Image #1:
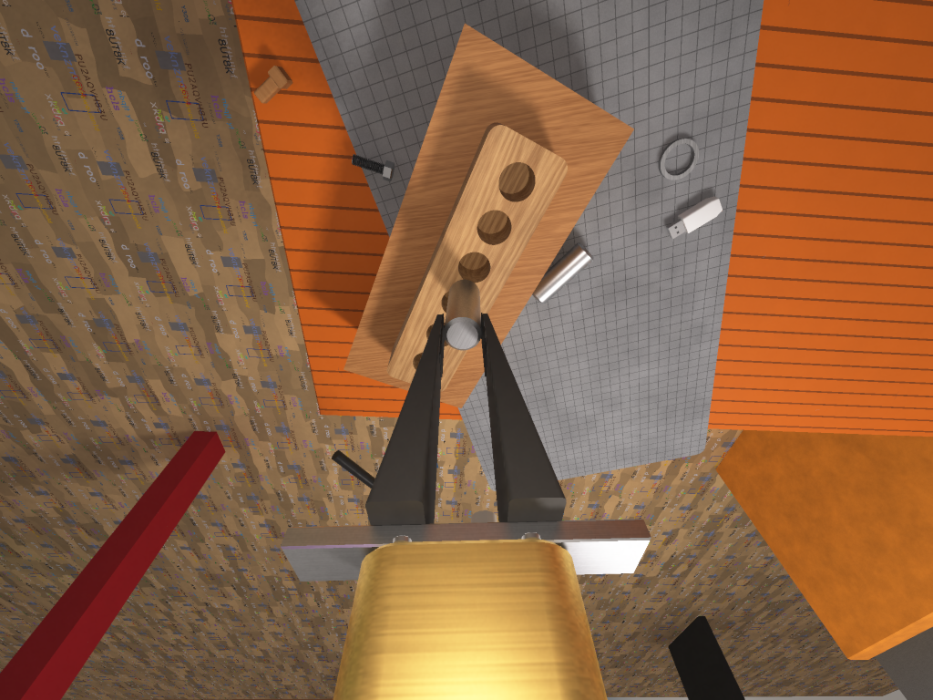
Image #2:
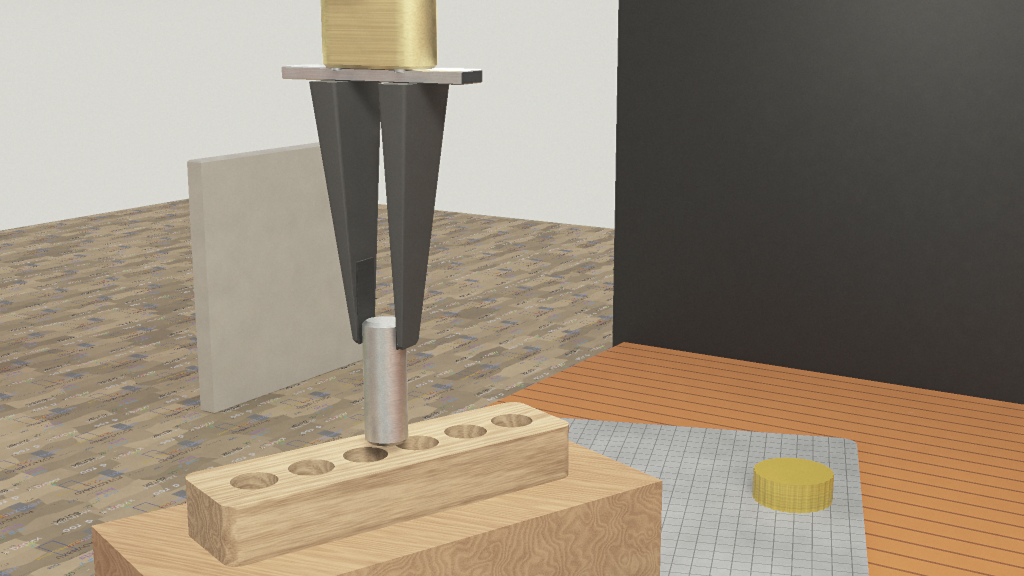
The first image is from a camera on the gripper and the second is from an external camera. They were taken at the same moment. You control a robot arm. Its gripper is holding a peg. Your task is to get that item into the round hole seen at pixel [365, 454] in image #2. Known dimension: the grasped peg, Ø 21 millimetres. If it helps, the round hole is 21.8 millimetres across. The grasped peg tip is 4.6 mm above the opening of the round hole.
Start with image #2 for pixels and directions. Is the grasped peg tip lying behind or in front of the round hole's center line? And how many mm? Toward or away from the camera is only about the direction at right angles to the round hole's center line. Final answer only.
5.1 mm behind
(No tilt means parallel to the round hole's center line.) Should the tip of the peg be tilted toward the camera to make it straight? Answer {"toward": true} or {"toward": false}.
{"toward": false}
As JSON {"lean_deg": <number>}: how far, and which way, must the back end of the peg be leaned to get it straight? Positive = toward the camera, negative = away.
{"lean_deg": 3}
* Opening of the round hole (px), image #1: (456, 303)
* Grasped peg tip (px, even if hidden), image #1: (464, 293)
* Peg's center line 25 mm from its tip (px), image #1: (463, 308)
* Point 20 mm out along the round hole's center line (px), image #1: (456, 316)
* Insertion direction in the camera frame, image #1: [-0.02, -0.56, 0.83]
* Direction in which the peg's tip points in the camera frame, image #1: [0.01, -0.52, 0.85]
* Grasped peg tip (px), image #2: (386, 441)
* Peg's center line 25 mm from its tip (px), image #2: (385, 391)
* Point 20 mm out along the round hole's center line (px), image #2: (364, 415)
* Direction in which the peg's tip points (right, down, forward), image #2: [0.01, 0.99, 0.16]
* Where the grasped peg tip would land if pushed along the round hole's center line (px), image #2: (386, 450)
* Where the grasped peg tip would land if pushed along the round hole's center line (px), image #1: (464, 290)
